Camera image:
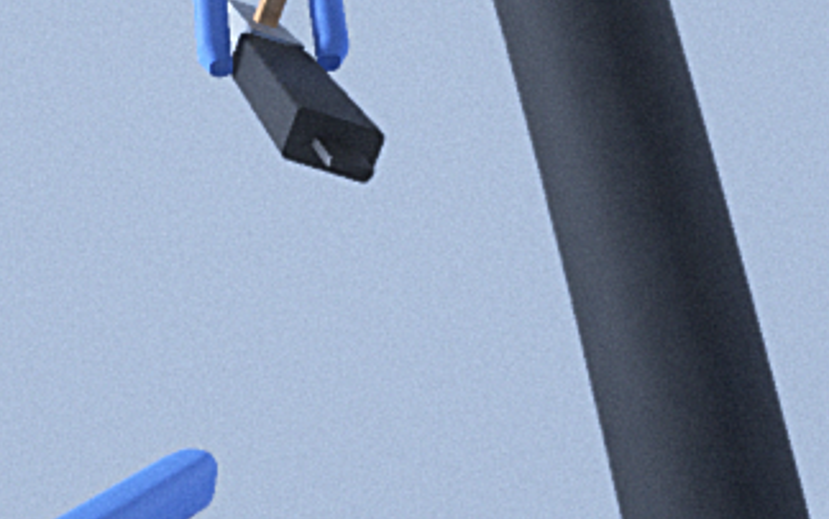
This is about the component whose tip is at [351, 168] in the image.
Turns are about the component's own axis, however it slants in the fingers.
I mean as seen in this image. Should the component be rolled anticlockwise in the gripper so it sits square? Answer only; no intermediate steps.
yes
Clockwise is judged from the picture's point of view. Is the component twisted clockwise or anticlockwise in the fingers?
clockwise
